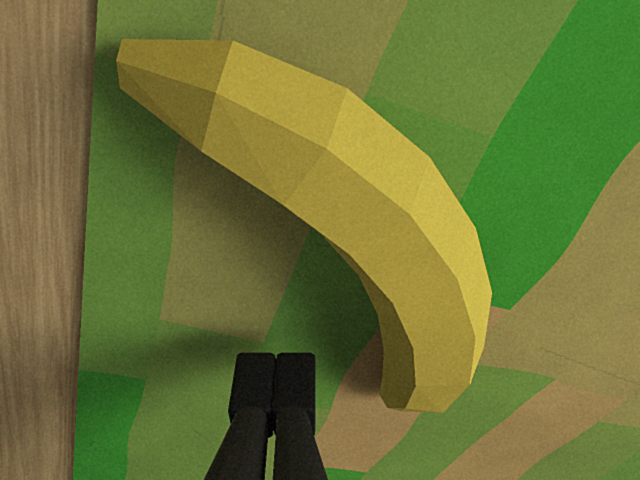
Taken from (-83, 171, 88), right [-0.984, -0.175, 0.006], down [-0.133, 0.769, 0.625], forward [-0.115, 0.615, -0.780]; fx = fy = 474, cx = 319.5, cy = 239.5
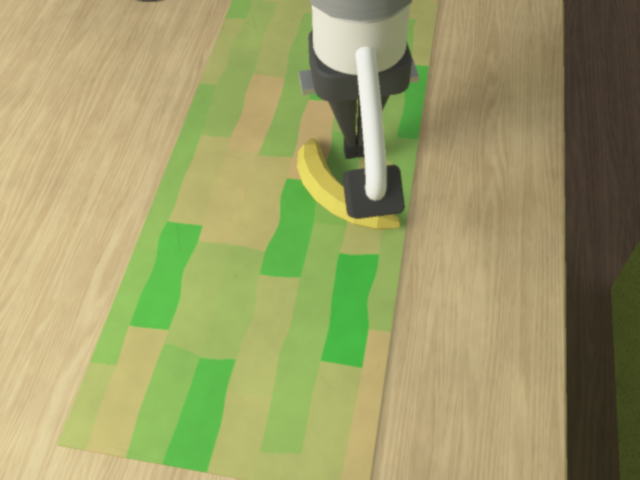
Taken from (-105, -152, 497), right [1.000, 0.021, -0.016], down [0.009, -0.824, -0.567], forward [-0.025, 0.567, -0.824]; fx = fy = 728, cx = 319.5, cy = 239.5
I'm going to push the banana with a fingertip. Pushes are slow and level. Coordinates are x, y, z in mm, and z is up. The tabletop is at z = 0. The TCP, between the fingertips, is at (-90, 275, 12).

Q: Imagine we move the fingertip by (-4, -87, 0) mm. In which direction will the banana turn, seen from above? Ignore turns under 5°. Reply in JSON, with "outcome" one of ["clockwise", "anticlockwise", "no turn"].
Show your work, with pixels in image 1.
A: The push goes from (277, 367) to (373, 18).
In image 1, it goes mostly up.
The center of mass is at (384, 261). Projected to the push's height, it's at (384, 266).
The push's line passes left of the center of mass.
Pushing up, left of the center of mass, turns it clockwise.
Answer: {"outcome": "clockwise"}
